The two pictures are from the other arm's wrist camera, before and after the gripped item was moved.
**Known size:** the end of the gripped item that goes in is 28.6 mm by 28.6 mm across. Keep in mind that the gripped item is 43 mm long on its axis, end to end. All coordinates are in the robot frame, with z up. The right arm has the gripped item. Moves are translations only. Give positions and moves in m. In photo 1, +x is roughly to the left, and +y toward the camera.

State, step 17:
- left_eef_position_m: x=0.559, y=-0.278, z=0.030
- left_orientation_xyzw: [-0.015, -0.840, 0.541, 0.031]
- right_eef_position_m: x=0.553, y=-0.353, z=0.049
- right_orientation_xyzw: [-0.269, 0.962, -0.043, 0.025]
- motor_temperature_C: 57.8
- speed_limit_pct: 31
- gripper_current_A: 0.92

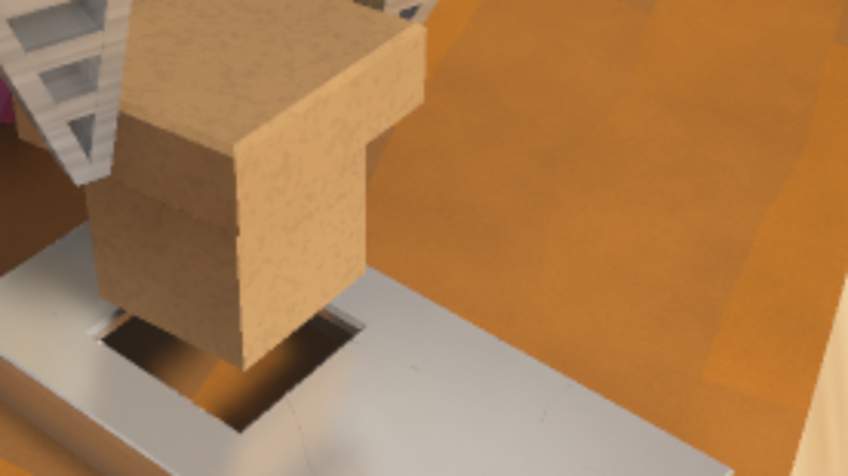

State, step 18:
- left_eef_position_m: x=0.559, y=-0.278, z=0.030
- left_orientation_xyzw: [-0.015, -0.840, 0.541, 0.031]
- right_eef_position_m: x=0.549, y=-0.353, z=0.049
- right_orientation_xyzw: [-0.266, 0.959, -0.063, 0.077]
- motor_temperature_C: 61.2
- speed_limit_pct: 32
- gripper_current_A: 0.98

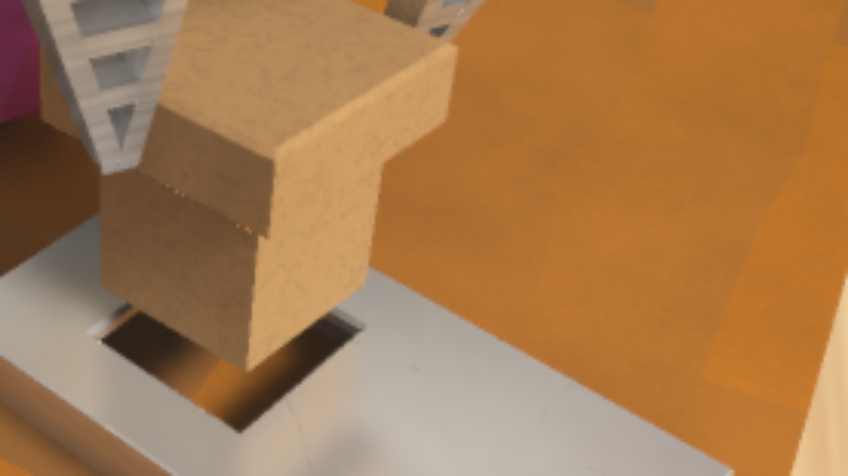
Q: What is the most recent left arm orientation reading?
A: [-0.015, -0.840, 0.541, 0.031]
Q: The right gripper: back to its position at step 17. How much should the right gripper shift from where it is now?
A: x=0.004, y=0.000, z=0.000
